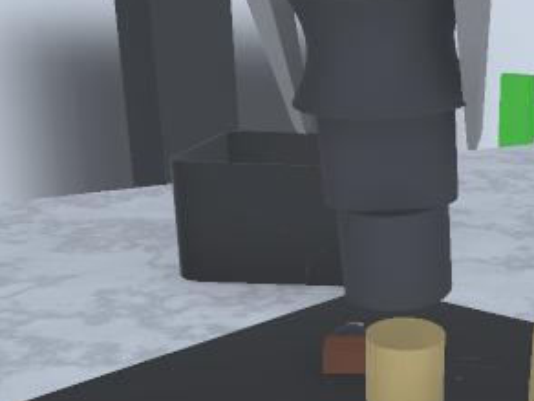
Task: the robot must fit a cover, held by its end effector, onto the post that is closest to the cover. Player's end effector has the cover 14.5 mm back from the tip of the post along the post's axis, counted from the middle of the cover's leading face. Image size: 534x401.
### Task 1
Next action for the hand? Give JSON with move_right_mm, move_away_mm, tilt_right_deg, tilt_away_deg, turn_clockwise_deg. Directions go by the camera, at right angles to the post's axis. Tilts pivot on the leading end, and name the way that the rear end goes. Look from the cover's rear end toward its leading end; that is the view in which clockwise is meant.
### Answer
{"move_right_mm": 1.7, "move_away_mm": 6.6, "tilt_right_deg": 4, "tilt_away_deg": 2, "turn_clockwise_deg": 0}
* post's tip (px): (405, 333)
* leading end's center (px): (398, 289)
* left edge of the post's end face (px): (365, 333)
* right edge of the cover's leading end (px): (452, 286)
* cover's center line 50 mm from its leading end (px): (382, 69)
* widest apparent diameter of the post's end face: 79 px
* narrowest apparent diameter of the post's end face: 33 px
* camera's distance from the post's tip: 22.7 cm
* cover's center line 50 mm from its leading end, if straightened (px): (399, 67)
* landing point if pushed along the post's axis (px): (398, 344)
